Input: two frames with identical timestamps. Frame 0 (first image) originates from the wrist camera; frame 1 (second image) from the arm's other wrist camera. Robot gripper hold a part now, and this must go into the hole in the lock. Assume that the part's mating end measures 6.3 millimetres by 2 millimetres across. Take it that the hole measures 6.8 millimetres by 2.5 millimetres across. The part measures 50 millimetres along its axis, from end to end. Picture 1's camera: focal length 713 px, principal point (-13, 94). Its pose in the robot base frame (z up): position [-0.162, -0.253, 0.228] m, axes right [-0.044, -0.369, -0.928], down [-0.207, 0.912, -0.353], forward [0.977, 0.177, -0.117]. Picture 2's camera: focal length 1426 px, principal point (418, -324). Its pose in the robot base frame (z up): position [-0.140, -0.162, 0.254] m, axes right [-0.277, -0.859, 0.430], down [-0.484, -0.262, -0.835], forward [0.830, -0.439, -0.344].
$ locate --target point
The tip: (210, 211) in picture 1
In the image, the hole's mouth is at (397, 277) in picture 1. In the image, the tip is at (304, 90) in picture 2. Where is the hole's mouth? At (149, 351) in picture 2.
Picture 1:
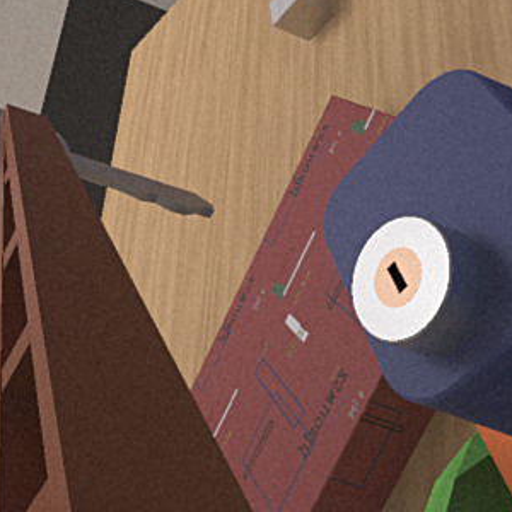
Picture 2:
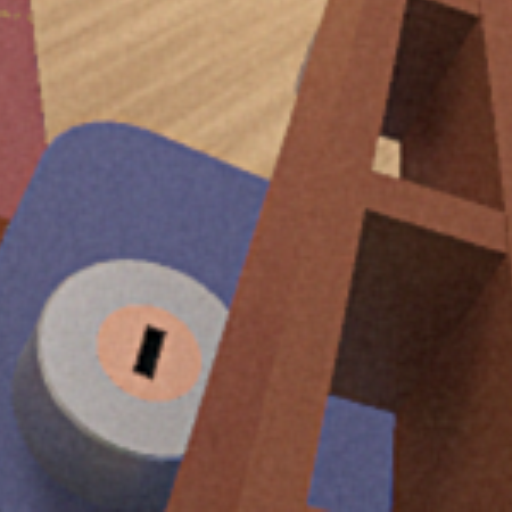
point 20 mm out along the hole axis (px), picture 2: (218, 225)
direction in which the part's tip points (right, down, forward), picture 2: [-0.42, 0.81, 0.41]
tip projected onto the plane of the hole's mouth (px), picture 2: (150, 371)
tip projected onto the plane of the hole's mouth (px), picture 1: (404, 283)
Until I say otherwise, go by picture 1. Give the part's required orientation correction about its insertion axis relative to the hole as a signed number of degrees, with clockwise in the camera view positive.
6.4°
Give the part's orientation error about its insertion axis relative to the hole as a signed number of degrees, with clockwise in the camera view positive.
-6.4°
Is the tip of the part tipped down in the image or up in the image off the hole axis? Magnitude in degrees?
up, 2.4 degrees
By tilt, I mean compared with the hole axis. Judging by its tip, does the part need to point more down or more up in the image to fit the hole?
down
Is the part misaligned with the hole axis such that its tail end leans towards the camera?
yes
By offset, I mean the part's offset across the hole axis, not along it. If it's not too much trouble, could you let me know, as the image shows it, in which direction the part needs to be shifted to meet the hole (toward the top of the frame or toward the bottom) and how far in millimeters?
Toward the top of the frame, 0.7 mm
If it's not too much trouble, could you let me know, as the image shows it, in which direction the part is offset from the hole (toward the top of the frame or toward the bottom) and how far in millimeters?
Toward the bottom of the frame, 0.7 mm
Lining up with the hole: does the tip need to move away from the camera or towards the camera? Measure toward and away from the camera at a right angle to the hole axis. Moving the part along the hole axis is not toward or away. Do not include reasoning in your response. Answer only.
away
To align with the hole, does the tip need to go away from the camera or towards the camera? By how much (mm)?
away, 2.4 mm
